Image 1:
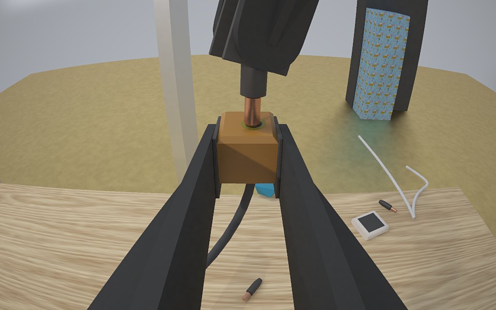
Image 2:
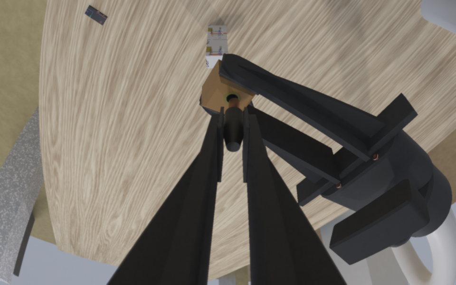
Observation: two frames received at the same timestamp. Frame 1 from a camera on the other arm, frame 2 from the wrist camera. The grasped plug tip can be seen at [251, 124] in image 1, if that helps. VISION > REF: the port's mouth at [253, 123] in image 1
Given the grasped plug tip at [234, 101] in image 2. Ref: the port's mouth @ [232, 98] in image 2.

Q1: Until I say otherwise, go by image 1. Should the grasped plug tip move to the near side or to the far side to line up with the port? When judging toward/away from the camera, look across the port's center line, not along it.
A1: Far side
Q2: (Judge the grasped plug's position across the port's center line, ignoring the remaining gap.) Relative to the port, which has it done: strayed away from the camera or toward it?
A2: toward
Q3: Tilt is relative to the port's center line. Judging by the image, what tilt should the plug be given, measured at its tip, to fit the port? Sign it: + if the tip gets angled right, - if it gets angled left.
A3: 2°
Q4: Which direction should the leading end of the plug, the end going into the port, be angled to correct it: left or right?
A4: right
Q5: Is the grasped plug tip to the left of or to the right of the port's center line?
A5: Left
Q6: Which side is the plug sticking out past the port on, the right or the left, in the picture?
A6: left
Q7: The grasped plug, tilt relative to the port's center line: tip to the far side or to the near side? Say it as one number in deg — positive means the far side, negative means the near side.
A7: -7
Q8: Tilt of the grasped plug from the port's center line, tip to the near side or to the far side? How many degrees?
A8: 7° to the near side
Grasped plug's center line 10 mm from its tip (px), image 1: [252, 96]
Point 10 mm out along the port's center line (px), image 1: [253, 97]
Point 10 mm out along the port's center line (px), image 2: [233, 111]
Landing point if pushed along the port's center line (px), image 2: [234, 100]
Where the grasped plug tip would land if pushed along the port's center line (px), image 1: [251, 125]
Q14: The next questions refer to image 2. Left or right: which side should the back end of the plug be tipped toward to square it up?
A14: Right
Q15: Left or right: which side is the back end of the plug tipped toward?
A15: Left
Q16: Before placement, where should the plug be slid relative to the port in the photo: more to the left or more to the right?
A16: It should be slid more to the left.
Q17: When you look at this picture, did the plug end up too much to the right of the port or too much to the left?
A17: right
